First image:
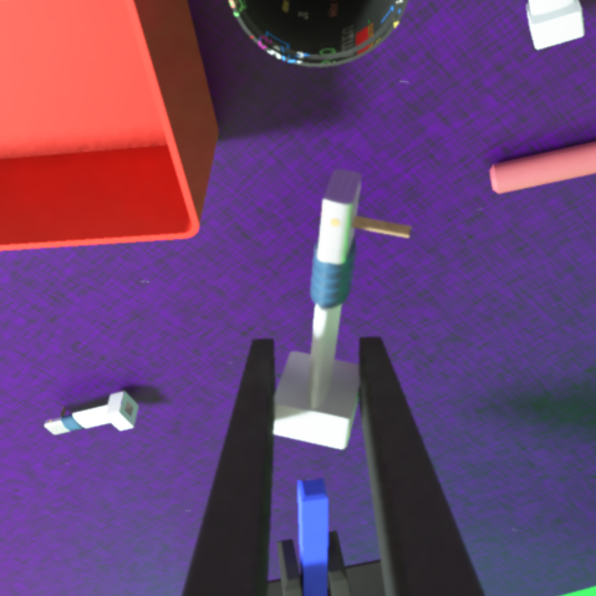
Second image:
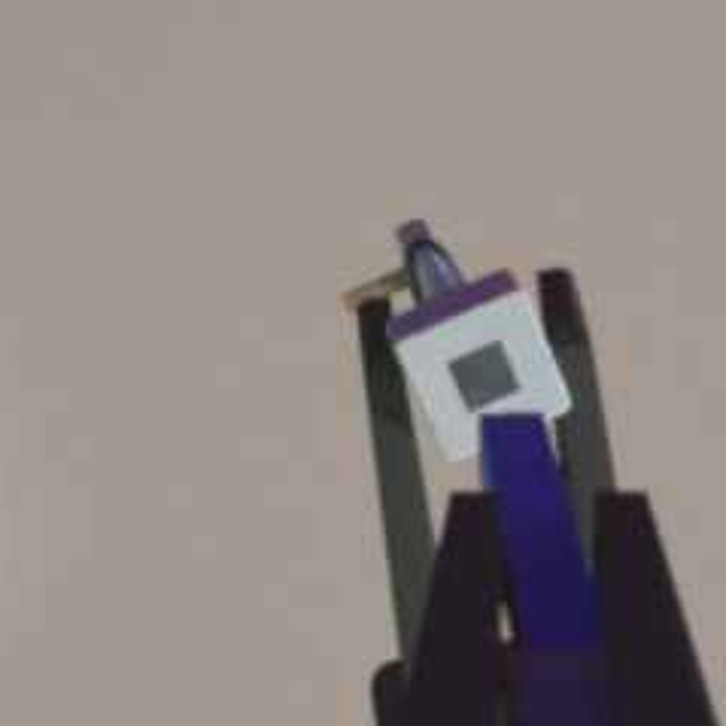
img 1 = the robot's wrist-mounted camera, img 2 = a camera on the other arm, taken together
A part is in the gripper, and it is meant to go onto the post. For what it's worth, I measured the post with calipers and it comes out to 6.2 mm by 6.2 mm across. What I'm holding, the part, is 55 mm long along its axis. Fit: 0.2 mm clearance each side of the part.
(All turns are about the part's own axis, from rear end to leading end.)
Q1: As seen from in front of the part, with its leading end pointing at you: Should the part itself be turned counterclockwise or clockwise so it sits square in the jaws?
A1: Clockwise

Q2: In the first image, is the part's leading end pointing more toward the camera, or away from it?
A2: Away

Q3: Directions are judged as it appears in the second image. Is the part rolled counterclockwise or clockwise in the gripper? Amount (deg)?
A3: Counterclockwise, 14 degrees

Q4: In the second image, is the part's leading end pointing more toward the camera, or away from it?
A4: Toward

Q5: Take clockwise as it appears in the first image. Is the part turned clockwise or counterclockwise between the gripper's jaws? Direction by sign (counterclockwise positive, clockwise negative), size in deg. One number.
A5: -14
